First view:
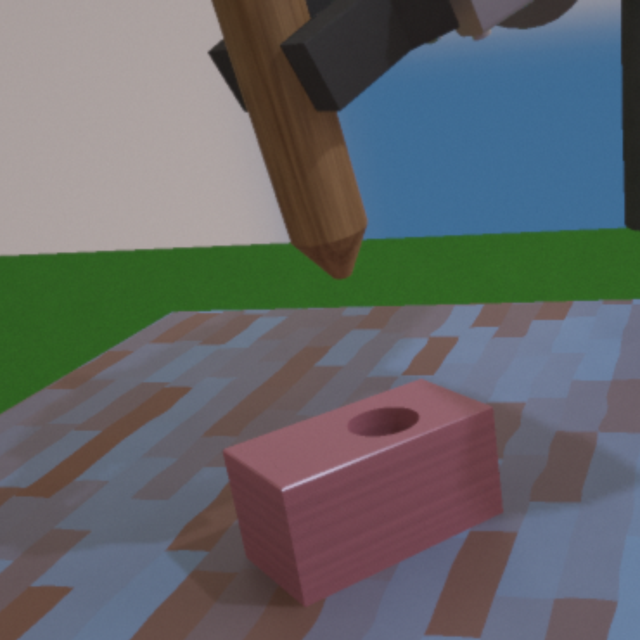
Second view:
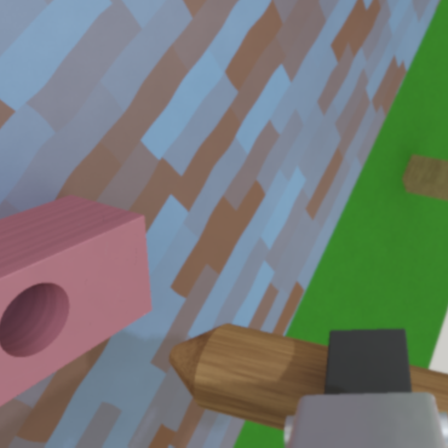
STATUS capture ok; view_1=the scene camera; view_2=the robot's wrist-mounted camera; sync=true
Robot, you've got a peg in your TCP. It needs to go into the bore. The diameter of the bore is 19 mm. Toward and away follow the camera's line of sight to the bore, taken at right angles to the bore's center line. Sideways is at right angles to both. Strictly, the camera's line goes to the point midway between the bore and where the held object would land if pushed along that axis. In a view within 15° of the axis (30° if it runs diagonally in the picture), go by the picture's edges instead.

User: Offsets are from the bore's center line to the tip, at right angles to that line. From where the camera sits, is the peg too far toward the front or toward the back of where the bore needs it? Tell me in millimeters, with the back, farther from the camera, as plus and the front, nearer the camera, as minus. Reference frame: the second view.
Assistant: +3.3 mm

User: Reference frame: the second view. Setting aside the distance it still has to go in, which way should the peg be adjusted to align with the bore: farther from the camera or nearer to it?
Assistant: Nearer

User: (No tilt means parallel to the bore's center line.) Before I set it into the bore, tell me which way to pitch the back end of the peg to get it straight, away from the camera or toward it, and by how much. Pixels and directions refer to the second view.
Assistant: Toward the camera by 6°

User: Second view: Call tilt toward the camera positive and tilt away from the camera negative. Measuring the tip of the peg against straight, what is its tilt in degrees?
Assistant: +6°

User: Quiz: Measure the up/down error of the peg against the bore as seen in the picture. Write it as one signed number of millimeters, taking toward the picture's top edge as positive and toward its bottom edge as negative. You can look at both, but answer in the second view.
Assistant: +4.4 mm

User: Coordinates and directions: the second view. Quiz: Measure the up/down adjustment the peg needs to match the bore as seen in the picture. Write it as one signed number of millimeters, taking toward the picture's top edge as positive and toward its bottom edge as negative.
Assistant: -4.4 mm

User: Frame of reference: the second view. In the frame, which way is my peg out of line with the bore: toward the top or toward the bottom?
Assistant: top

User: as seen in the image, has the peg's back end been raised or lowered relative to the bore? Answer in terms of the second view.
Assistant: it's been raised.
